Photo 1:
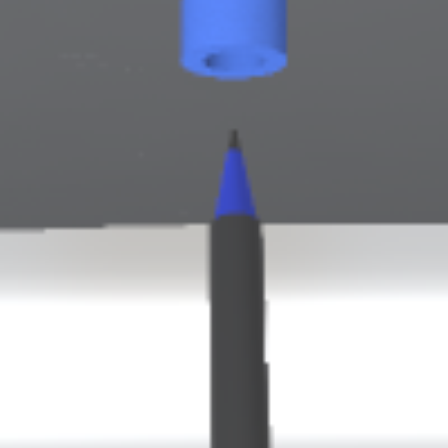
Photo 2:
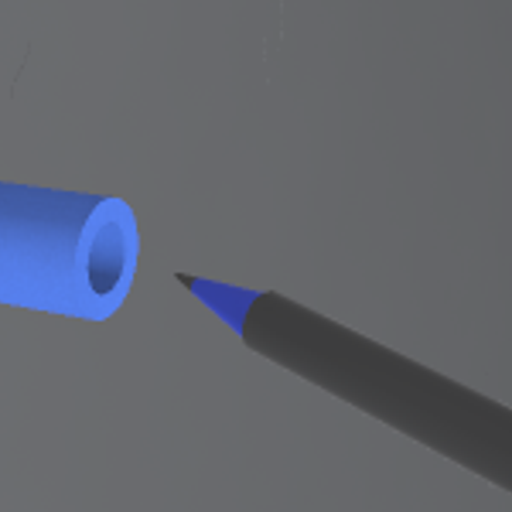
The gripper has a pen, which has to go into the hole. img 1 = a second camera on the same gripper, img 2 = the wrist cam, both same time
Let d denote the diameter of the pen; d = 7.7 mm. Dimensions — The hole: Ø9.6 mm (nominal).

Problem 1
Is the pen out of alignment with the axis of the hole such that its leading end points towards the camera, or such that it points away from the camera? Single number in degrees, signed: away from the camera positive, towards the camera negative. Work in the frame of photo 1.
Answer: 23

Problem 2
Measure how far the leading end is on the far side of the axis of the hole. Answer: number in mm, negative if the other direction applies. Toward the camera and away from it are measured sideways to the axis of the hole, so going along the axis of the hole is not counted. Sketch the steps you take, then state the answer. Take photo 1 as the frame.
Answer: Photo 1: leading end at (234, 130), hole at (234, 61)
Photo 2: leading end at (177, 275), hole at (106, 258)
Let g be the gap along the axis, d the offset away from photo 1's camera, and s the offset to the right in photo 1
s ≈ -0.1 mm
In photo 1 it looks 10.6 mm out along the axis: 0.94 g + 0.33 d = 10.6
In photo 2 it looks 0.7 mm across the axis (down is positive): -0.56 d - 0.83 s = 0.7
Solving: g = 11.7 mm, d = -1.1 mm
Answer: -1.1

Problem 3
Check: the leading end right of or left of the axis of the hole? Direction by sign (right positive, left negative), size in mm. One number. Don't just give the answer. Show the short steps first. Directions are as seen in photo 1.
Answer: Leading end at (234, 130), hole at (234, 61)
Gap along the axis ≈ 11.7 mm
Pushed straight in, it lands at (234, 59)
Its miss has a component of 0.5 px left
Scale that way ≈ 6.51 px/mm
Offset = 0.5 / 6.51 = 0.1 mm
Answer: -0.1

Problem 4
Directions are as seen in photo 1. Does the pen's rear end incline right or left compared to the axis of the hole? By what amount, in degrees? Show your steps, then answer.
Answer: Leading end at (234, 130)
30 mm back along its center line: (237, 300)
If it were straight, that would be at (234, 326)
The difference has a component of 2.9 px right
At about 7.0 px/mm, that's 2.9 / 7.0 = 0.4 mm
Its rear end leans asin(0.4 / 30) = 1° that way, so its leading end points left
Answer: 1° right
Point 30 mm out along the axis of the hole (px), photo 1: (234, 249)
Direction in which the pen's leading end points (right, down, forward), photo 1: [-0.04, -0.94, 0.35]
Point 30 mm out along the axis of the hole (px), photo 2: (306, 290)
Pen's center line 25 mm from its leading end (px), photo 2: (305, 342)
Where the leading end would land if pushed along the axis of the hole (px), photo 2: (102, 263)
